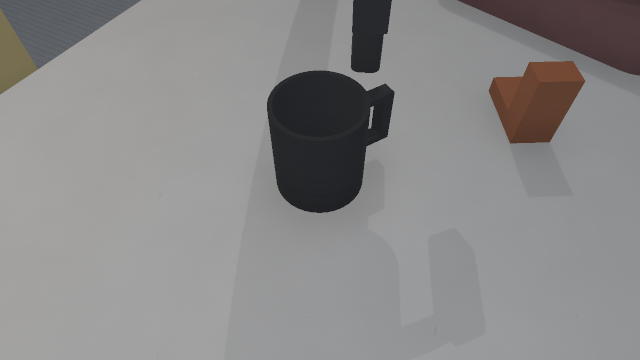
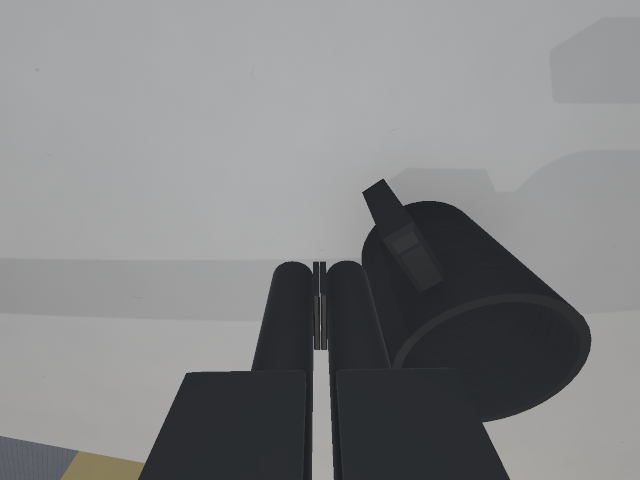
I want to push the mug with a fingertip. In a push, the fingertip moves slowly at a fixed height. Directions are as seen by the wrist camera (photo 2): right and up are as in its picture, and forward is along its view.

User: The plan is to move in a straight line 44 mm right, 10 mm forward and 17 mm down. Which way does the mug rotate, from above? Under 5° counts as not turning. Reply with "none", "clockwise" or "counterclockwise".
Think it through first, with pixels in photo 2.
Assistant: The push goes from (319, 288) to (435, 328).
In photo 2, it goes mostly right.
The center of mass is at (434, 282). Projected to the push's height, it's at (469, 341).
The push's line passes through the center of mass.
Pushing right, through the center of mass, slides it with almost no turn.
Answer: none
